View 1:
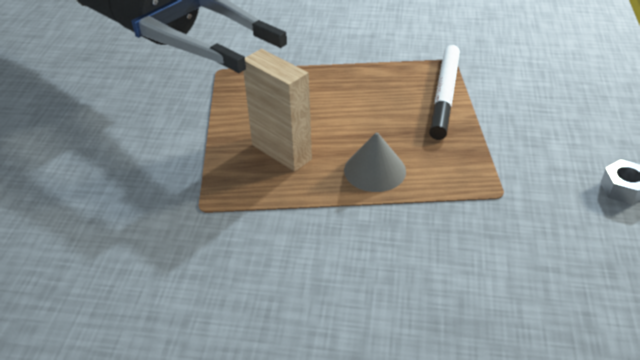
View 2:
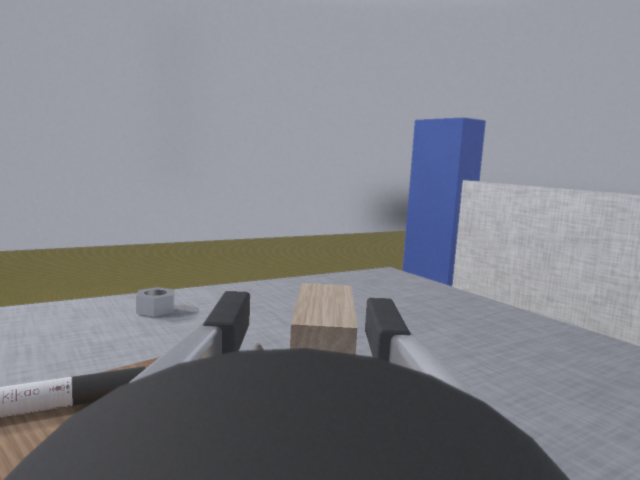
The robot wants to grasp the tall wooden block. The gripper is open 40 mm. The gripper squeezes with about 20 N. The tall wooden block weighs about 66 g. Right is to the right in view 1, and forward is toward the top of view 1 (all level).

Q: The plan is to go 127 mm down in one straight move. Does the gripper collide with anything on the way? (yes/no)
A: yes
